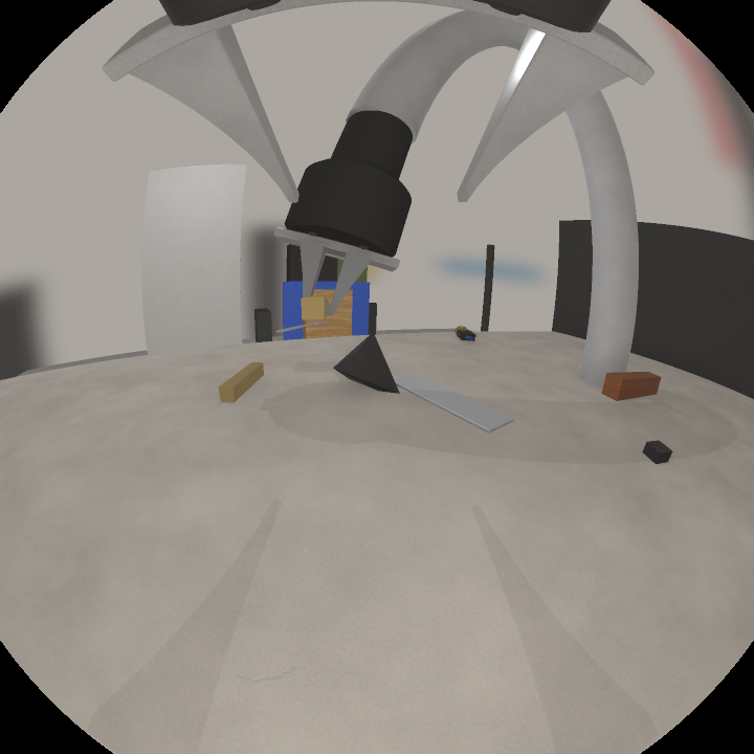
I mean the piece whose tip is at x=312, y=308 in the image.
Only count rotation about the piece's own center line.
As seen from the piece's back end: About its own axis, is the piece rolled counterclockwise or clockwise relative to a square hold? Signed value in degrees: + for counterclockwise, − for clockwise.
-16
